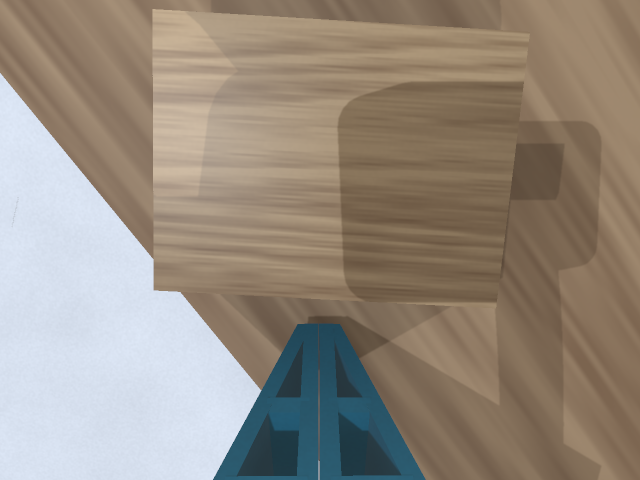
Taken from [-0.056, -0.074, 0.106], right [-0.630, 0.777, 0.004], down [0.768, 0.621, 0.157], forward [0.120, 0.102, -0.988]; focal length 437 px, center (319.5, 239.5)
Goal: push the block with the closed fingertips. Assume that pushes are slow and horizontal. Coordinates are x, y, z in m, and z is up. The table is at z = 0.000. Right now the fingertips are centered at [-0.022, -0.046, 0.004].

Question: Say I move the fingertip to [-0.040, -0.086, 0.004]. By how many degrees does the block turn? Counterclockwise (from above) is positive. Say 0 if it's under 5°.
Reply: -34

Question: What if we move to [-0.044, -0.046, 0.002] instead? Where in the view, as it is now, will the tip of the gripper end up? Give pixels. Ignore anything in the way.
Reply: [374, 281]

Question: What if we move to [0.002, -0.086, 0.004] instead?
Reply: [127, 328]

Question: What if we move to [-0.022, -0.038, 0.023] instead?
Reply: [349, 412]
